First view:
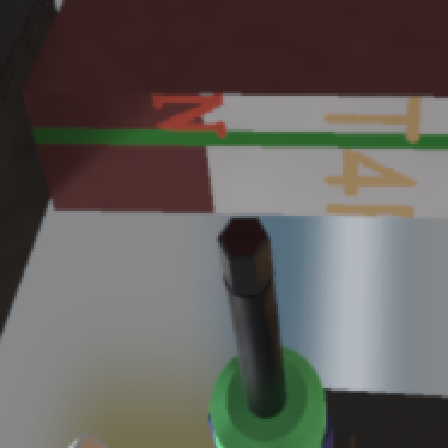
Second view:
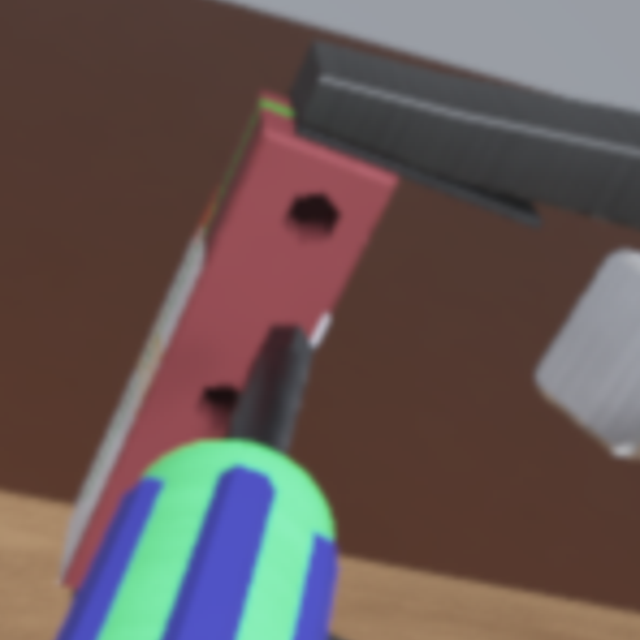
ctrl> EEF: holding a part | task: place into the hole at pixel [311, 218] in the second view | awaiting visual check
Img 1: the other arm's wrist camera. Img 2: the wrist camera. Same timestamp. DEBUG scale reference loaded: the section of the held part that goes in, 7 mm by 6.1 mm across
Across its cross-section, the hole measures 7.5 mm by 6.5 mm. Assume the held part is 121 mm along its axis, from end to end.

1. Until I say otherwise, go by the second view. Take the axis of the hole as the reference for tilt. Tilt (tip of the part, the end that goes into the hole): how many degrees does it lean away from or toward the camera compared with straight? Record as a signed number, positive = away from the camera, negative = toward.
5°
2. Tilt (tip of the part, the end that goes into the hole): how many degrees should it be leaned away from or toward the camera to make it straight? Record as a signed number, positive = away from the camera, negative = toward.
-5°
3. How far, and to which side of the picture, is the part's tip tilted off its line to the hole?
7° to the right
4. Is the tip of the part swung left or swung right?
It's swung right.
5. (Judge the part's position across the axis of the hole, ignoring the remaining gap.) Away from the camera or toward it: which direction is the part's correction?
Toward the camera.
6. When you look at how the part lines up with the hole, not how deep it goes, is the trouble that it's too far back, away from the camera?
Yes
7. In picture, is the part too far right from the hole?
No
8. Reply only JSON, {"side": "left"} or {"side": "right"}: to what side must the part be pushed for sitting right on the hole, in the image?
{"side": "right"}
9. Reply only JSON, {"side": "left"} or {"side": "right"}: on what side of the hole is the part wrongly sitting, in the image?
{"side": "left"}
